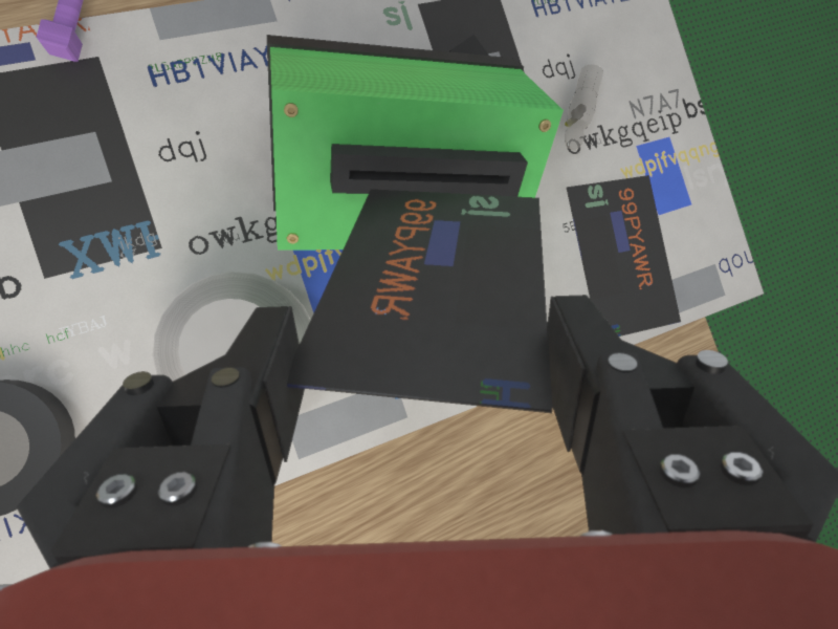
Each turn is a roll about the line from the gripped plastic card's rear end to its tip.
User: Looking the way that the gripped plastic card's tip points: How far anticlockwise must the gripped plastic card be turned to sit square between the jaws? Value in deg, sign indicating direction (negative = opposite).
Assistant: 1

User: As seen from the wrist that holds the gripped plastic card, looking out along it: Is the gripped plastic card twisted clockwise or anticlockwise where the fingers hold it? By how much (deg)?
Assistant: 1° clockwise

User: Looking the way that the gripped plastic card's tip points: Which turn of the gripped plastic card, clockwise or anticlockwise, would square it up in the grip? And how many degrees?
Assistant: 1° anticlockwise

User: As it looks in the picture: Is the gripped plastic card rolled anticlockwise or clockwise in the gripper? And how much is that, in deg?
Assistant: 1° clockwise
